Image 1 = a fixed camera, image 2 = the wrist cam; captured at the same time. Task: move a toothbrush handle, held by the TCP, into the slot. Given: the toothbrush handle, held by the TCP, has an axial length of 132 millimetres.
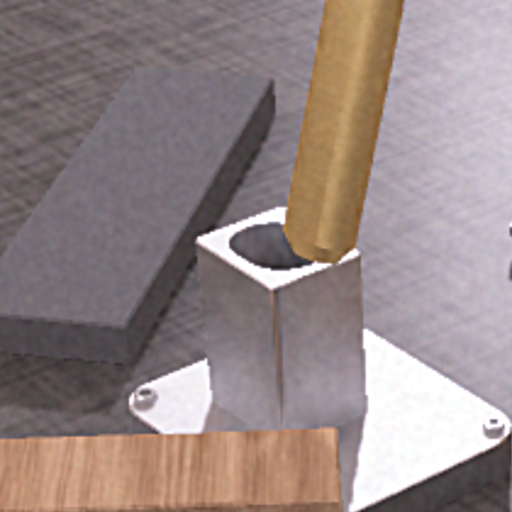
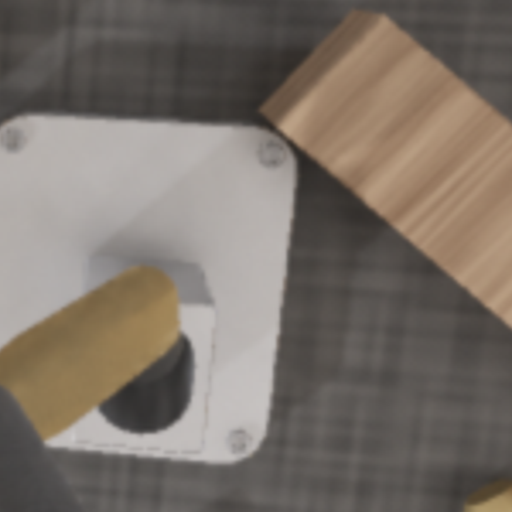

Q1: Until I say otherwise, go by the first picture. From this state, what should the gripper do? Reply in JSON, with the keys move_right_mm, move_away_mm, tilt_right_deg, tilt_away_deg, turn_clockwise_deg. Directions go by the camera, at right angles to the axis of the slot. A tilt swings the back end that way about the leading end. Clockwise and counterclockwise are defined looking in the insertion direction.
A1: {"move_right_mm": -7.6, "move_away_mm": 11.4, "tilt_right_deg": -14, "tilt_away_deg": -13, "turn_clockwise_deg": 9}
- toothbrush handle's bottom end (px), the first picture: (315, 256)
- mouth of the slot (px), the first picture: (277, 246)
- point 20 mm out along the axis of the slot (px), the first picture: (271, 159)
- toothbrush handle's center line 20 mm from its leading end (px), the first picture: (333, 162)
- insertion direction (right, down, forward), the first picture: [-0.05, 0.79, 0.62]
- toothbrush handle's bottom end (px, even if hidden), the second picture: (152, 305)
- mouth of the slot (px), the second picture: (143, 375)
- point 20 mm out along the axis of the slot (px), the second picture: (146, 406)
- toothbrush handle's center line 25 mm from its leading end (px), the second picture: (105, 338)
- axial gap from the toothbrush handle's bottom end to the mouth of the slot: 3.2 mm
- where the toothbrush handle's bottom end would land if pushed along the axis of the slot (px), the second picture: (152, 302)
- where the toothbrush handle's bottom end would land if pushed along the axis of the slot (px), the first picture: (316, 270)
